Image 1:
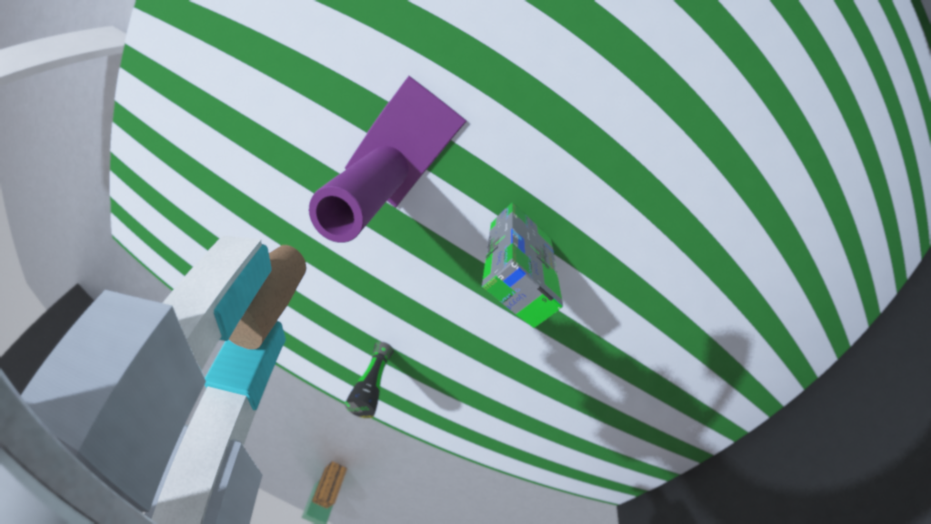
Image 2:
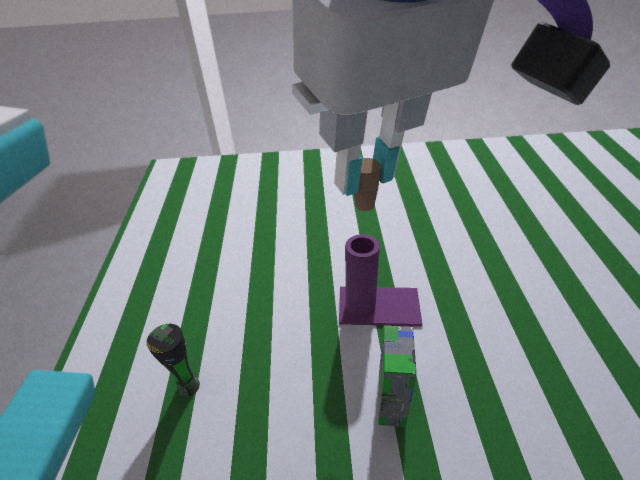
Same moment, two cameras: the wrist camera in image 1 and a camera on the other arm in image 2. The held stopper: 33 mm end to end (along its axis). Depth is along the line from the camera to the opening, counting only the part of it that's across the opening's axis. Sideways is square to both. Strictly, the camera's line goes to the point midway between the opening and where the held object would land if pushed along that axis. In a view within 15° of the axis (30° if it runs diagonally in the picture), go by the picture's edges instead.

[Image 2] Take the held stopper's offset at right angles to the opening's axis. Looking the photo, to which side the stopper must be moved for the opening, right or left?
Left
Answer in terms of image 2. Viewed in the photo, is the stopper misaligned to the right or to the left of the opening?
Right
